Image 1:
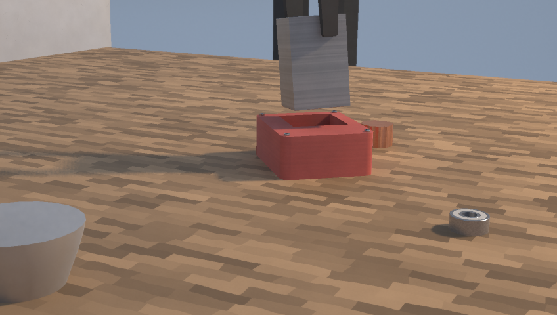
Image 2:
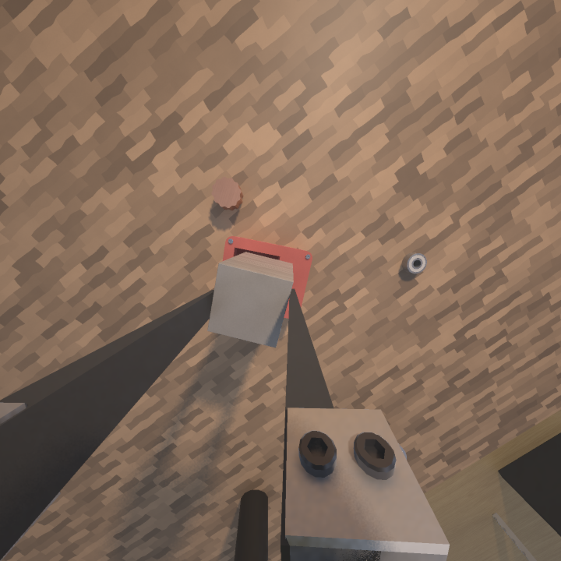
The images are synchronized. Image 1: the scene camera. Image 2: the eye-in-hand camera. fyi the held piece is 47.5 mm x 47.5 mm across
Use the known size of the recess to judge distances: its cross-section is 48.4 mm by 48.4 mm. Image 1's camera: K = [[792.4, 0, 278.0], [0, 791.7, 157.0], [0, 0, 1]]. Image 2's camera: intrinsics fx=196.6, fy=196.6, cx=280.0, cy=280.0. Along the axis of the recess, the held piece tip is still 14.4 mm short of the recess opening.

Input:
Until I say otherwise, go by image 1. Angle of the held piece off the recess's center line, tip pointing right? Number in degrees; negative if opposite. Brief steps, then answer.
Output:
Tip at (315, 106)
50 mm back along its center line: (311, 46)
If it were straight, that would be at (316, 46)
The difference has a component of 5.1 px left
At about 1.2 px/mm, that's 5.1 / 1.2 = 4.2 mm
Its rear end leans asin(4.2 / 50) = 5° that way, so its tip points right
Answer: +5
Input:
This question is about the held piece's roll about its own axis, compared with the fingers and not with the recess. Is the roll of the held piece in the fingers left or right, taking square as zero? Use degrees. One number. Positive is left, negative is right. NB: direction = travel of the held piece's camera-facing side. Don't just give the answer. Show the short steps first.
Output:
Across its tip, its midline runs from (287, 108) to (342, 103)
Square in the fingers, that would run from (290, 109) to (338, 103)
So it's rolled about 16° left
Answer: +16
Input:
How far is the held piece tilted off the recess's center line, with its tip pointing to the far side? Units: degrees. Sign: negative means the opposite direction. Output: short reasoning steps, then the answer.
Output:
If it were straight, the held piece would be seen about 80° from end-on
It's seen about 84° from end-on
Its rear end leans 84 - 80 = 4° to the far side, so its tip points to the near side
Answer: -4
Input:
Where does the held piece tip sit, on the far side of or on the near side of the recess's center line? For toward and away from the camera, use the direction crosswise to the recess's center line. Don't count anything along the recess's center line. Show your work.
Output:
Tip at (315, 106), recess at (312, 119)
Gap along the axis ≈ 14.4 mm
Pushed straight in, it lands at (314, 122)
Its miss has a component of 2.8 px to the near side
Scale that way ≈ 0.23 px/mm
Offset = 2.8 / 0.23 = 12.2 mm
Answer: Near side
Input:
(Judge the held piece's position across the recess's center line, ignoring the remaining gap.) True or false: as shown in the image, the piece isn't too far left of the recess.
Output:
True
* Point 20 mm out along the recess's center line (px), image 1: (313, 97)
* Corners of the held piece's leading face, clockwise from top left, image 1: (281, 106), (334, 101), (350, 105), (294, 110)
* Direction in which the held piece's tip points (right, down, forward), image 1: [0.07, 0.99, 0.16]
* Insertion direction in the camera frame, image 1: [-0.01, 0.97, 0.25]
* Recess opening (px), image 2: (253, 274)
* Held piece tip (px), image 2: (264, 280)
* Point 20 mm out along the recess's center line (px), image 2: (252, 277)
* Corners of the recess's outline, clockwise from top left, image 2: (234, 247), (280, 256), (271, 299), (227, 291)
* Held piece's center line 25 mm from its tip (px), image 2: (260, 286)
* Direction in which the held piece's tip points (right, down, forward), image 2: [0.05, -0.23, 0.97]
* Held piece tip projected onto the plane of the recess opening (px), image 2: (264, 277)
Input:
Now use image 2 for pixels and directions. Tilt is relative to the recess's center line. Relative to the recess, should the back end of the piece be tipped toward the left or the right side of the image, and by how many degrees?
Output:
Toward the right side, 7 degrees
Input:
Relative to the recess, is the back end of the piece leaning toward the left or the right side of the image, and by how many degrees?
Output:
Toward the left side, 7 degrees
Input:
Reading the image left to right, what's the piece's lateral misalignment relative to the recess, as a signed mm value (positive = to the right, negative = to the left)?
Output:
+11.4 mm
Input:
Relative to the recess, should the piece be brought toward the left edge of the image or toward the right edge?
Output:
It should be brought toward the left edge.
